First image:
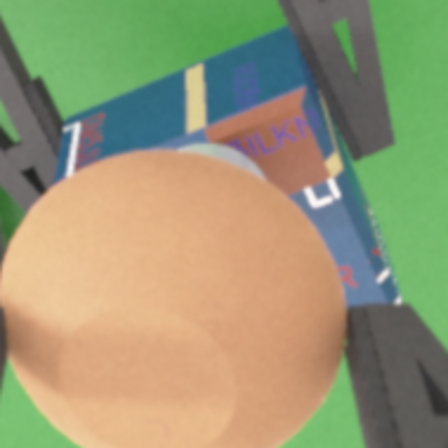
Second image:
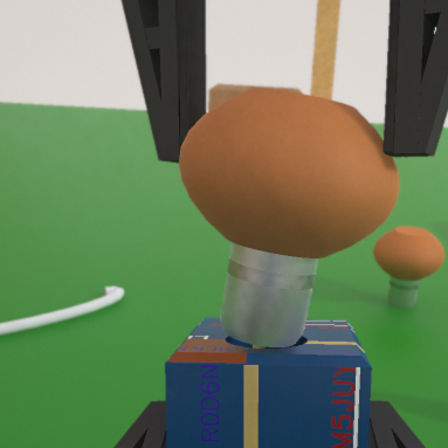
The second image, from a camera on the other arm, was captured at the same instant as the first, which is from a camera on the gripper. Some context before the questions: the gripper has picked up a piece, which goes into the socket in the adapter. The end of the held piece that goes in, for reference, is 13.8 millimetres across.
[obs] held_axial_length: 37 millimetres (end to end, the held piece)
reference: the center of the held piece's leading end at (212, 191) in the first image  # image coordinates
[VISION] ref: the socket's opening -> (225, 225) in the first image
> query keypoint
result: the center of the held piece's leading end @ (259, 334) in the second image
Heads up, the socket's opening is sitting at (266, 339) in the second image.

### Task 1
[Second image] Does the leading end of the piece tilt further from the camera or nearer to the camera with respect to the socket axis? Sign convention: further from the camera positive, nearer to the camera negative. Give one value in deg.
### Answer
+5

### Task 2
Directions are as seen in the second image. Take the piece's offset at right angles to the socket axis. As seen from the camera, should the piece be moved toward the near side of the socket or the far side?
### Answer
far

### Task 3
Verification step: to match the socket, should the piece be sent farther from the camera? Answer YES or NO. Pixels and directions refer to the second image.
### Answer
YES

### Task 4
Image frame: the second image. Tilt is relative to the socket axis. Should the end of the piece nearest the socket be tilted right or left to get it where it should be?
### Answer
right

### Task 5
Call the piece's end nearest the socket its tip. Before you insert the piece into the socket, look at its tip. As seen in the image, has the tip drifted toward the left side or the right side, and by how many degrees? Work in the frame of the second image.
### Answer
The left side, 10 degrees

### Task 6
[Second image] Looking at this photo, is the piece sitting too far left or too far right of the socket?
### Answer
It's sitting too far left.
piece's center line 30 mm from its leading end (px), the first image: (161, 341)
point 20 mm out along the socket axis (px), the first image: (232, 321)
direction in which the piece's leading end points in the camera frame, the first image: [0.18, -0.43, 0.89]
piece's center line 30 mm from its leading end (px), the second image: (294, 145)
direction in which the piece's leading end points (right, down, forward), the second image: [-0.18, 0.95, 0.26]
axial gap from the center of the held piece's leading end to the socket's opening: 2.0 mm
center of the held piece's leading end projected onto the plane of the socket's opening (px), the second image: (259, 346)
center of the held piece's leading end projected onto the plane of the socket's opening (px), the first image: (212, 183)
